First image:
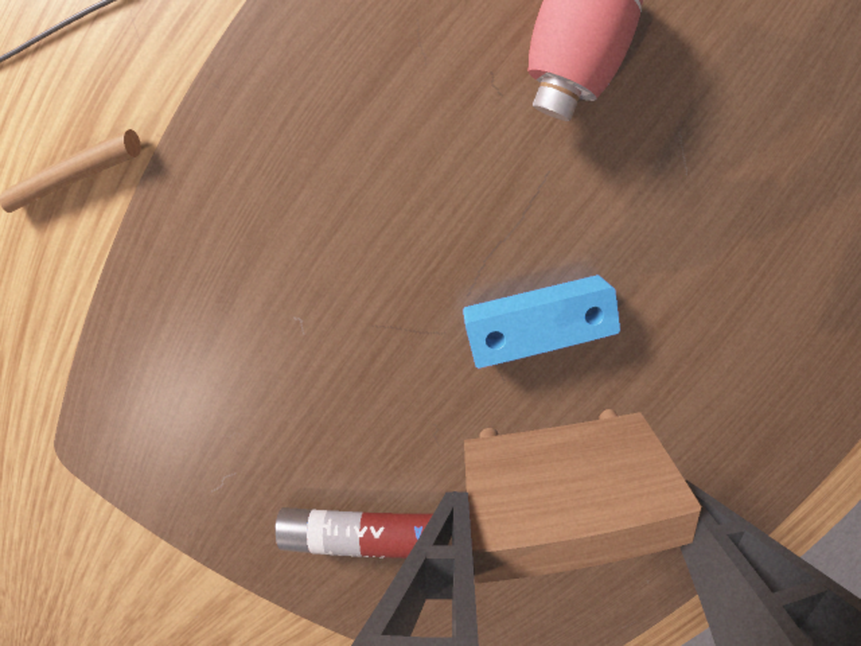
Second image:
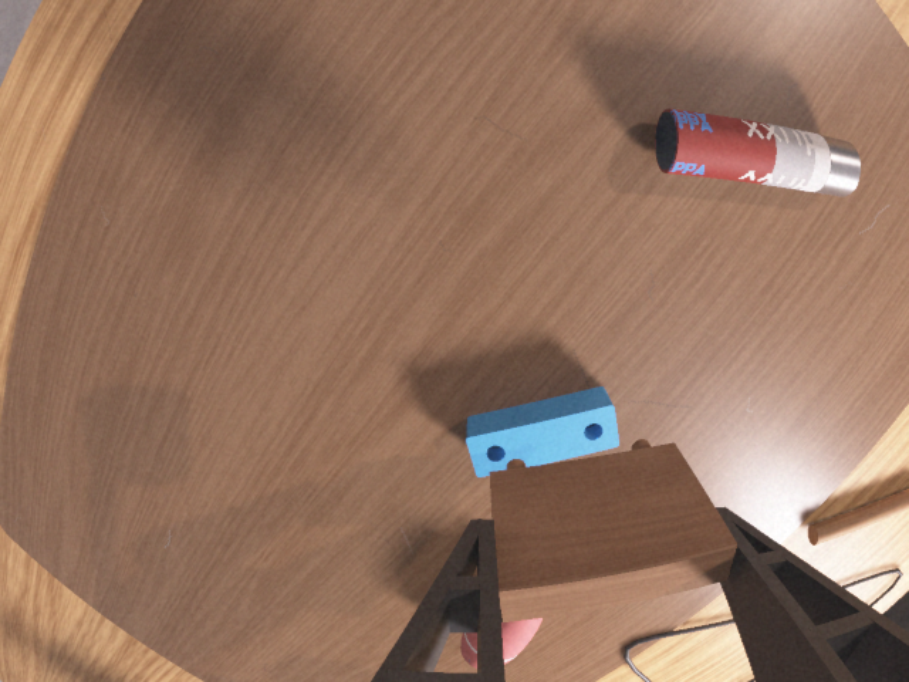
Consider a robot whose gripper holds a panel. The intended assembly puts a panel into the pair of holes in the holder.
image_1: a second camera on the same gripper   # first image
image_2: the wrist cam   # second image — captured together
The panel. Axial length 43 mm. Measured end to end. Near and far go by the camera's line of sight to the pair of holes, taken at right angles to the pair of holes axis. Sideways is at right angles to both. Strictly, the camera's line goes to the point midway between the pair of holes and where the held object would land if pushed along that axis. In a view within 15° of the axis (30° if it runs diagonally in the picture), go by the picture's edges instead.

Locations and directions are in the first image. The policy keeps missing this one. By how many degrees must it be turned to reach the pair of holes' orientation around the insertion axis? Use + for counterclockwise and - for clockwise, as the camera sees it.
6°
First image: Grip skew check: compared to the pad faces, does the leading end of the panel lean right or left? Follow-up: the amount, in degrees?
0°
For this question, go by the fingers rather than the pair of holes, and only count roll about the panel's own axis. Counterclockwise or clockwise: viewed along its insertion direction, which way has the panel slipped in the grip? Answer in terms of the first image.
It has slipped counterclockwise in the grip.
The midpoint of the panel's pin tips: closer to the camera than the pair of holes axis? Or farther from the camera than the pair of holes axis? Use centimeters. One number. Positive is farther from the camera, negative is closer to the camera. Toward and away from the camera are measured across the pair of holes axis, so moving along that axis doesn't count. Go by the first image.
+1.1
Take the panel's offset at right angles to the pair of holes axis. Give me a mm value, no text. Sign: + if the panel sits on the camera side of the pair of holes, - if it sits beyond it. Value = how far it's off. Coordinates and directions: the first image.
-11
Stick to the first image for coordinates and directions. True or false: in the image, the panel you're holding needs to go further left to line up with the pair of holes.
False
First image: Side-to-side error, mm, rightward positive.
-10 mm
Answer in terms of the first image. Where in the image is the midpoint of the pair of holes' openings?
(545, 328)
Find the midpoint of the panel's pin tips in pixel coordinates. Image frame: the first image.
(549, 425)
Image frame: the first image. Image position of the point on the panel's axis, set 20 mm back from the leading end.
(565, 474)
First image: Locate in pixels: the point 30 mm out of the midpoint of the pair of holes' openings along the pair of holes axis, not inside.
(571, 374)
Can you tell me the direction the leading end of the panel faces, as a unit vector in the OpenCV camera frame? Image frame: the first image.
[0.02, -0.34, 0.94]
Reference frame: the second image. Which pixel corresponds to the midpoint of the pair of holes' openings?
(544, 443)
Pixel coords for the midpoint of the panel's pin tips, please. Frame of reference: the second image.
(578, 456)
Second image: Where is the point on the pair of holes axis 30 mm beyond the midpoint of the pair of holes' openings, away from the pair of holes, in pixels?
(557, 504)
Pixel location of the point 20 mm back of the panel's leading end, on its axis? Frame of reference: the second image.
(596, 508)
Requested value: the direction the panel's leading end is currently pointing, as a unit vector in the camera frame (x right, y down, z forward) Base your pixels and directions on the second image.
[0.02, -0.34, 0.94]
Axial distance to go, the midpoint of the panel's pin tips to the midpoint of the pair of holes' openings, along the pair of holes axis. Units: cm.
3.0 cm
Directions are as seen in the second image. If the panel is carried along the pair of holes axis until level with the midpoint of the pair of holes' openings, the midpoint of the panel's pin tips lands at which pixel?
(561, 400)
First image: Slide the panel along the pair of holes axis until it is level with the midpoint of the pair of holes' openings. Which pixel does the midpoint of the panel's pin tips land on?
(529, 372)
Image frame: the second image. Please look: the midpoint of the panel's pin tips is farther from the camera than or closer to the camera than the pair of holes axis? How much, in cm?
1.3 cm closer
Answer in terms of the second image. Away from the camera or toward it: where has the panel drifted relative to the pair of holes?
Toward it
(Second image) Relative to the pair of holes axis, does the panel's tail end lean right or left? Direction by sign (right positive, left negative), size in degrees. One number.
+1
